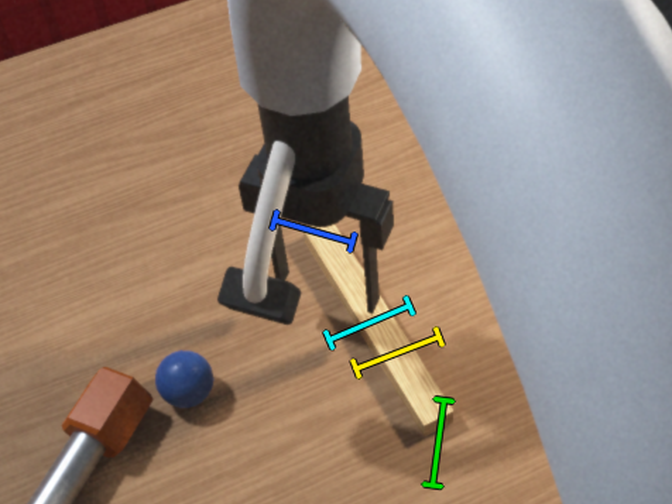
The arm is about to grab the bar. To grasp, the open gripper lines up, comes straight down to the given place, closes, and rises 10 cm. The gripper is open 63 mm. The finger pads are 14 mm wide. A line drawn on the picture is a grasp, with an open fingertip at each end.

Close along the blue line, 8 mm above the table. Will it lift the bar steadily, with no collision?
No.
